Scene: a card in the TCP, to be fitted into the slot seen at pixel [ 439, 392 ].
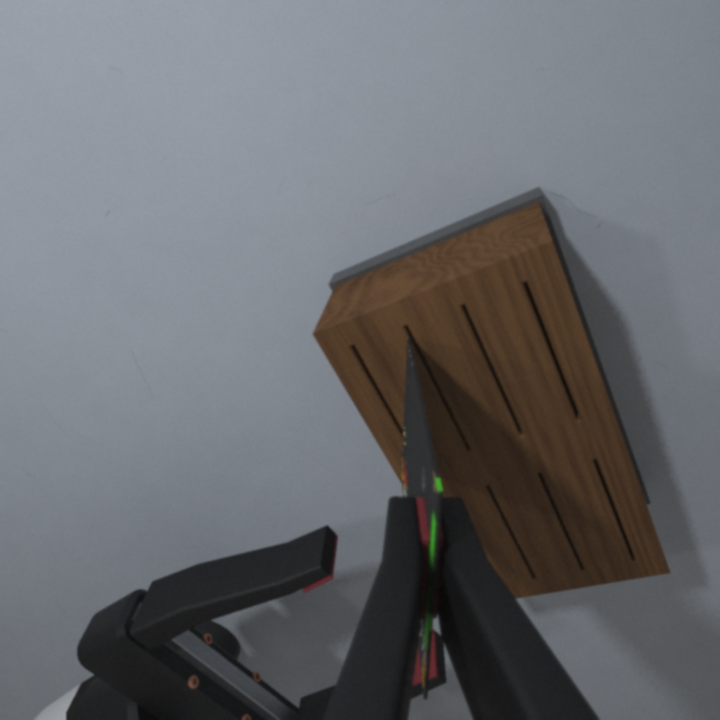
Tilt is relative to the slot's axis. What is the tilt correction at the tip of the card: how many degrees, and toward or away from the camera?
11° toward the camera

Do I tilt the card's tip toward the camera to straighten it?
Yes.

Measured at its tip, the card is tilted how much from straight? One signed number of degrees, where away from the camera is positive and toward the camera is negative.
+11°

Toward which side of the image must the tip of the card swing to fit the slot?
Right

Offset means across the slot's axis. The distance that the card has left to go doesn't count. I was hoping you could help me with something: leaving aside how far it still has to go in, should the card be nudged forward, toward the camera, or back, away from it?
forward

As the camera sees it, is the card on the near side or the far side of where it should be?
the far side

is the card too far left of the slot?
yes

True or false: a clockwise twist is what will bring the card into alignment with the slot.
False
